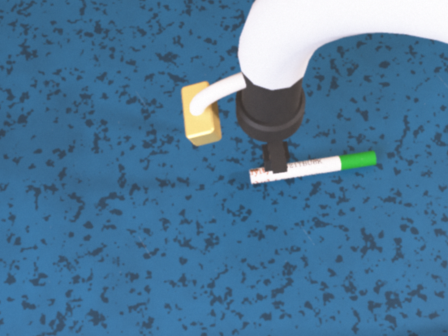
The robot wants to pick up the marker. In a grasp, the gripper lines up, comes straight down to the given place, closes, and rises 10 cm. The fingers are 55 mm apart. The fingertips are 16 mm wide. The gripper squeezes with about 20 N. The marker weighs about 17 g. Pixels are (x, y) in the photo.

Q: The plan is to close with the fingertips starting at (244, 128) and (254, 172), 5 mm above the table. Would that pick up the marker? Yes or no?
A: No
